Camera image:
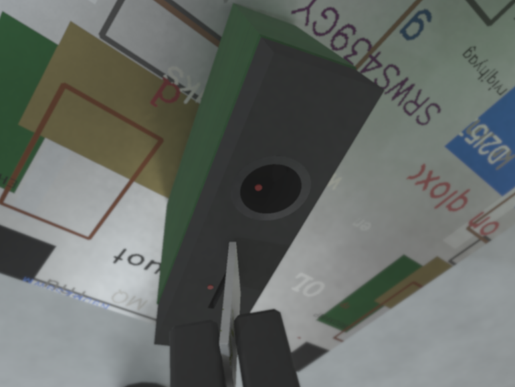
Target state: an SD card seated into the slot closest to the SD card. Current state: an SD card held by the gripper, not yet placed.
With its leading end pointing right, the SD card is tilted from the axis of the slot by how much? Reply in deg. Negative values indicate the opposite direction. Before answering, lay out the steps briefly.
Leading end at x=235, y=268
30 mm back along its center line: x=228, y=364
If it were straight, that would be at x=248, y=366
The difference has a component of 20.0 px left
At about 3.95 px/mm, that's 20.0 / 3.95 = 5.1 mm
Its tail end leans asin(5.1 / 30) = 10° that way, so its leading end points right
Answer: 10

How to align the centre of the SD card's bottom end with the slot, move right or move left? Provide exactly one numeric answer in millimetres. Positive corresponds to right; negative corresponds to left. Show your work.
Leading end at x=235, y=268, slot at x=221, y=288
Gap along the axis ≈ 2.6 mm
Pushed straight in, it lands at x=234, y=261
Its miss has a component of 16.1 px right
Scale that way ≈ 2.86 px/mm
Offset = 16.1 / 2.86 = 5.6 mm
Answer: -5.6

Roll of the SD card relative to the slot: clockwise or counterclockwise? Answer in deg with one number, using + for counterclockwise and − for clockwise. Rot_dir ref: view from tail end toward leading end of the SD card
24

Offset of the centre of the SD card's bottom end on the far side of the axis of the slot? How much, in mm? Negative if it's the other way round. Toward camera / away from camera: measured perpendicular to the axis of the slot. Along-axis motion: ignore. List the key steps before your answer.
Leading end at x=235, y=268, slot at x=221, y=288
Gap along the axis ≈ 2.6 mm
Pushed straight in, it lands at x=234, y=261
Its miss has a component of 24.2 px closer to the camera
Scale that way ≈ 1.88 px/mm
Offset = 24.2 / 1.88 = 12.9 mm
Answer: -12.9
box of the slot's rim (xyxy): [207, 265, 235, 308]
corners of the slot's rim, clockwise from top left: x=229, y=265, x=235, y=266, x=213, y=308, x=207, y=308
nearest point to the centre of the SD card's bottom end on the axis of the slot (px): x=221, y=294
